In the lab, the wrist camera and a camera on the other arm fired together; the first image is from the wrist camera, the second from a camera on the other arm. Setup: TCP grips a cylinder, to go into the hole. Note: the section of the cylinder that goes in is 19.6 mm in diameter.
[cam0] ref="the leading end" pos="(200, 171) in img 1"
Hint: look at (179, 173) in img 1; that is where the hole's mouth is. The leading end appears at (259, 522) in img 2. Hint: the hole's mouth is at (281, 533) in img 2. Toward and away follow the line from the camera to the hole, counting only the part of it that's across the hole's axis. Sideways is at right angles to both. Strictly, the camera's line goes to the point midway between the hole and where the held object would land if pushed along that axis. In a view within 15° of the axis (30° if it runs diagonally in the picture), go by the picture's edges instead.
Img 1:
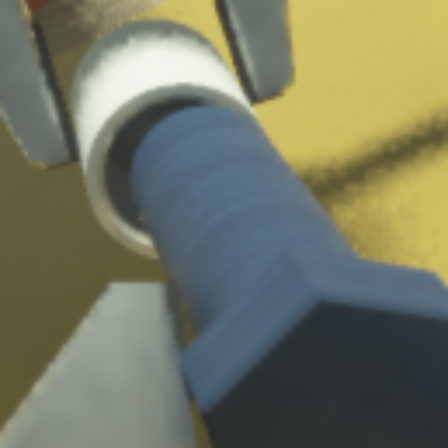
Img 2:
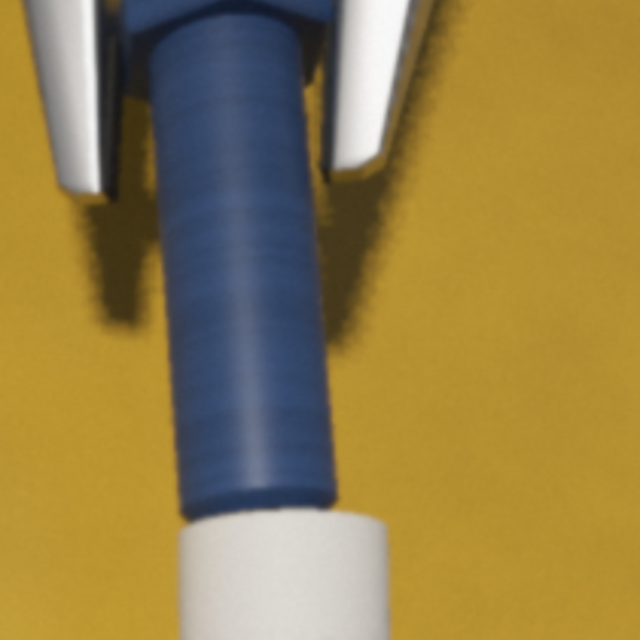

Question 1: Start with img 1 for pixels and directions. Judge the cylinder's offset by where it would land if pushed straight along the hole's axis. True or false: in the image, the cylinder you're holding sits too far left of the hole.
False
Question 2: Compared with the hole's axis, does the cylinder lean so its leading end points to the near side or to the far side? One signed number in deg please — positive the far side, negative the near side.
-1
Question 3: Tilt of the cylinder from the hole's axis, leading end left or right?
Left
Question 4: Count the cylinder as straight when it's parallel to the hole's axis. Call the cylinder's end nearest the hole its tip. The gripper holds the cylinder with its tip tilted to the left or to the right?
The tip is tilted to the left.
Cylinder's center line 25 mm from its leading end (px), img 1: (241, 240)
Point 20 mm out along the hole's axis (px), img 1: (199, 227)
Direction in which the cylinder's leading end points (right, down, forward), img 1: [-0.13, -0.39, 0.91]
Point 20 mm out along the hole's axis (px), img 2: (279, 374)
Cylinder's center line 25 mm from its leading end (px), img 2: (244, 327)
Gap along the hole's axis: 1 mm
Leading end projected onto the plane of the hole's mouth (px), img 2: (259, 533)
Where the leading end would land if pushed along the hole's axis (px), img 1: (199, 168)
